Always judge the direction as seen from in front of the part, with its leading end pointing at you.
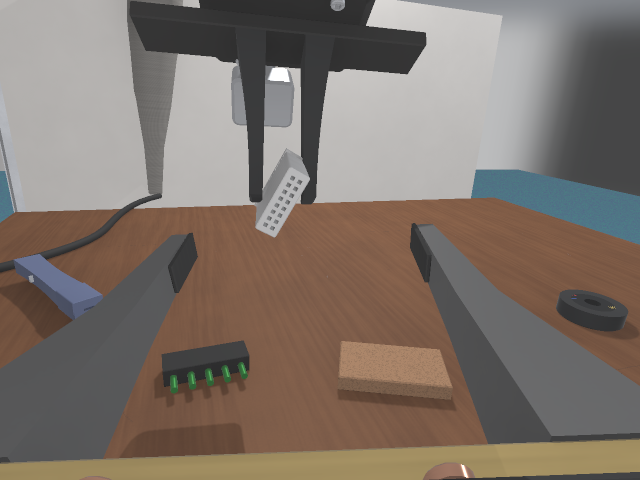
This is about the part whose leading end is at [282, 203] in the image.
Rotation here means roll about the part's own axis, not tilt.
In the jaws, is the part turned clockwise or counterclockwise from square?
Clockwise
